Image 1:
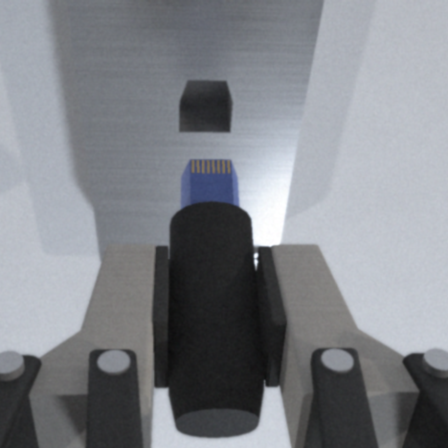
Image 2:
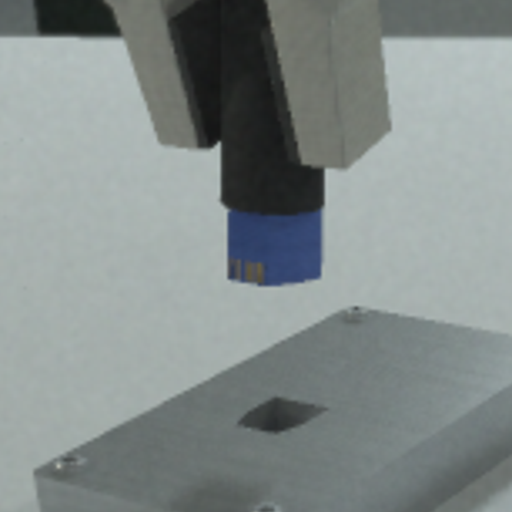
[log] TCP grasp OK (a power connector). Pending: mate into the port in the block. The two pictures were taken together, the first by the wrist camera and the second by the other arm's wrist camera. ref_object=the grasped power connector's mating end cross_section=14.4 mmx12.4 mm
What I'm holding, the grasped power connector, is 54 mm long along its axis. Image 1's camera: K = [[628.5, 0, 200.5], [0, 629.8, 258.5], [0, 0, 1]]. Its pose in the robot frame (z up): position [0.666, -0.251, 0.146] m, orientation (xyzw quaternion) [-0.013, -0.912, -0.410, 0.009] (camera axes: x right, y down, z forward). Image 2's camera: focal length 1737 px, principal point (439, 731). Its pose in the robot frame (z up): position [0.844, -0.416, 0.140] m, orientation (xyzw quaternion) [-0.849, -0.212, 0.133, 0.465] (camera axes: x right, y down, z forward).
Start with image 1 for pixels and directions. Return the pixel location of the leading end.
(209, 180)

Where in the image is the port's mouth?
(205, 107)

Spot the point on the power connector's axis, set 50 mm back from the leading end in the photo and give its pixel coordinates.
(216, 400)

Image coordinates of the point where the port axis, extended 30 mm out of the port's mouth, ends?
(210, 189)

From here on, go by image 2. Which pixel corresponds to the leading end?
(271, 278)

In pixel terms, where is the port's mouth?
(279, 416)

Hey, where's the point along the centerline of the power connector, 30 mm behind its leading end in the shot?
(273, 104)

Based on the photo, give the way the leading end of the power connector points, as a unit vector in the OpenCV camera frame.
[-0.06, 0.91, 0.41]

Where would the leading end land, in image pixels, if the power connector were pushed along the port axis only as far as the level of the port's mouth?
(282, 414)

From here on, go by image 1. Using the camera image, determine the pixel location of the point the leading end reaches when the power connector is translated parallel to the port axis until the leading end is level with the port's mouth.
(205, 110)

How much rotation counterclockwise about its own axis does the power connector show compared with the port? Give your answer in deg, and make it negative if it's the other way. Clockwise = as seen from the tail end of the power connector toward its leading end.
0

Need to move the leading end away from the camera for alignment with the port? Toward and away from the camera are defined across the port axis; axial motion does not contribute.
No

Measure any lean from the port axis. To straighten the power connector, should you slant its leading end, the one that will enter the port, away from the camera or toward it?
away

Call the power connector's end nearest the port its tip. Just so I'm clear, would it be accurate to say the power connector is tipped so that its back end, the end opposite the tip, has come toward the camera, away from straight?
No

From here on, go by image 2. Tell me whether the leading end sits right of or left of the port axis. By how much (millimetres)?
Right, 1 mm

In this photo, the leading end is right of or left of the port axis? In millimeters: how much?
Right, 1 mm
